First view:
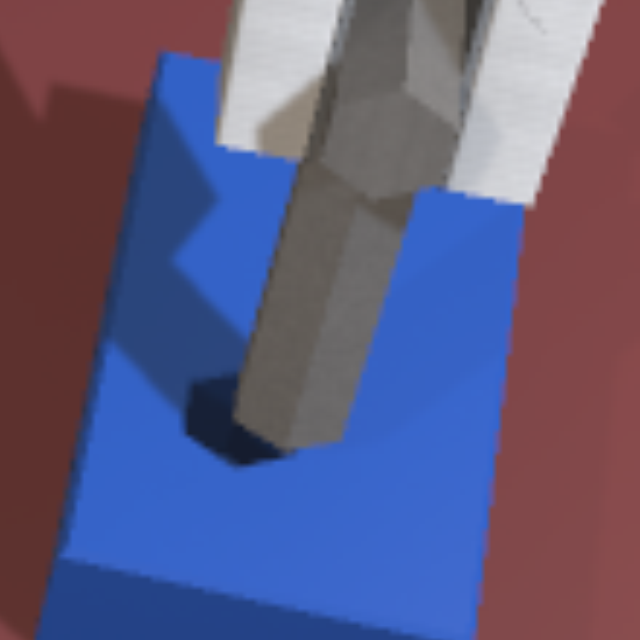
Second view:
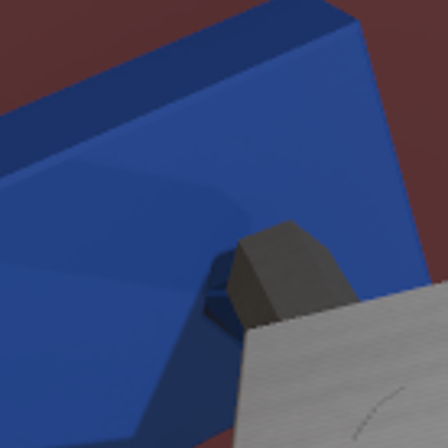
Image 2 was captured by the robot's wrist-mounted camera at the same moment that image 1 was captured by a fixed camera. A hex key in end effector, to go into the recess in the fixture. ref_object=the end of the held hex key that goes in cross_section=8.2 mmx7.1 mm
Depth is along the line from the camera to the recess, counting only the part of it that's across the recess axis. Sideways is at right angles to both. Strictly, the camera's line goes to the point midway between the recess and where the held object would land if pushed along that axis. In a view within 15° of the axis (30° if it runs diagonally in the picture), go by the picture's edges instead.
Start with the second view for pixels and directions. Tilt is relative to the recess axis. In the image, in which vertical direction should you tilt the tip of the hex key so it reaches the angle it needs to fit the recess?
Down
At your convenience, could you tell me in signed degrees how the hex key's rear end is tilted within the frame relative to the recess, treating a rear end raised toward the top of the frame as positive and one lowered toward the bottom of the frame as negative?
-9.4°
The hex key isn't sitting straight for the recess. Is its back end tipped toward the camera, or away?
Toward
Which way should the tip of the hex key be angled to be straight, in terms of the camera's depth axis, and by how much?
Toward the camera, 4.2°
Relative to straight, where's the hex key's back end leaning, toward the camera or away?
It's leaning toward the camera.
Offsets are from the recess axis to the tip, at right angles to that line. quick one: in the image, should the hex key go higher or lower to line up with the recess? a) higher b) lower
b
